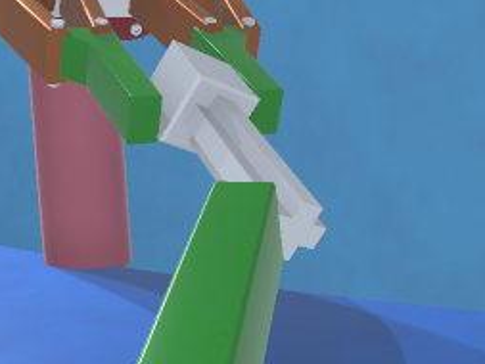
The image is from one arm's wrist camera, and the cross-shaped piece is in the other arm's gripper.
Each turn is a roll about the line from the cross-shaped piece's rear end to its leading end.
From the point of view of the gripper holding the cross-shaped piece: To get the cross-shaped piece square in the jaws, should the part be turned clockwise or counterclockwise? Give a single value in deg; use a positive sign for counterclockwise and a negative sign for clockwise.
-24
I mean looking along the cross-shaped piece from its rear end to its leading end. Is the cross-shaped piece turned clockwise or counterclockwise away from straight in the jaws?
counterclockwise
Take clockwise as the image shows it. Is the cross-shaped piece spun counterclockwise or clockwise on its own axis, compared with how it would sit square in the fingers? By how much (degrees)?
clockwise, 24 deg
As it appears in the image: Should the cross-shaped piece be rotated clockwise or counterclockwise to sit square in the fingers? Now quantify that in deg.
counterclockwise, 24 deg
